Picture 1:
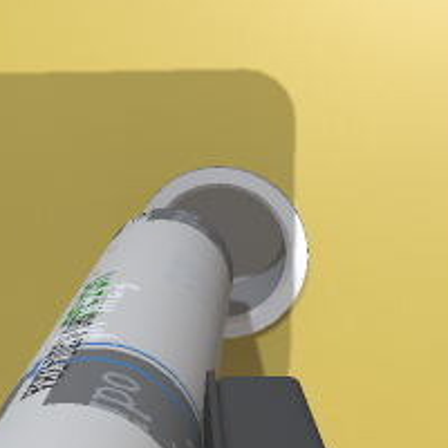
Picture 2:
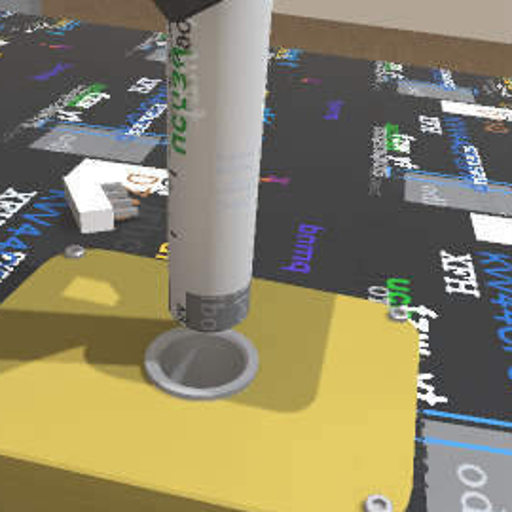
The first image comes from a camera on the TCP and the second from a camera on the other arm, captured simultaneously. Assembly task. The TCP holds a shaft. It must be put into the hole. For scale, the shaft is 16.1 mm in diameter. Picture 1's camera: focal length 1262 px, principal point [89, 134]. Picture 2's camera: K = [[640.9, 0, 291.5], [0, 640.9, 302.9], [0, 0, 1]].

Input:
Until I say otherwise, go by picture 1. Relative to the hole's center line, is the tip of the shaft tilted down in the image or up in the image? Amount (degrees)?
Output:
0°
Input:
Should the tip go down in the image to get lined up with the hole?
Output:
No
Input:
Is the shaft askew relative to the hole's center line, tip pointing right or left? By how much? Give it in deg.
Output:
0°
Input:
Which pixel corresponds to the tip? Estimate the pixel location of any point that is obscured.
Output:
[169, 268]
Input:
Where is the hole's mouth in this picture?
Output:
[219, 253]
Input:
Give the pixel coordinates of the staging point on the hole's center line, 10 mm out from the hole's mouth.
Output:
[215, 270]
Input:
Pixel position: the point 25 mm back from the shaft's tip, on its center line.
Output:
[149, 319]
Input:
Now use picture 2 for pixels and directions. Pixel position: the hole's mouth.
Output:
[202, 357]
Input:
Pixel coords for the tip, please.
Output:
[208, 314]
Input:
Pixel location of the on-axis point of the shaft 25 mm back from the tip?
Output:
[212, 203]
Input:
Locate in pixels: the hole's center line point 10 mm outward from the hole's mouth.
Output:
[203, 317]
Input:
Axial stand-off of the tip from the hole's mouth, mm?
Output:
6.3 mm
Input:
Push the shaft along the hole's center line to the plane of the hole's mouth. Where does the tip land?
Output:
[208, 339]
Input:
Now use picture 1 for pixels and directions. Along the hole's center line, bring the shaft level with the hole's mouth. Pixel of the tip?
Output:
[173, 257]
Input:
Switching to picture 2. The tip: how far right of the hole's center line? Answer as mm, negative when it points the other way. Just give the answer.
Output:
1.0
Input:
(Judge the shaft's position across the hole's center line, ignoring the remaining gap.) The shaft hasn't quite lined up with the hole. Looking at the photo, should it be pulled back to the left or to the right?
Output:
It should be pulled back to the left.
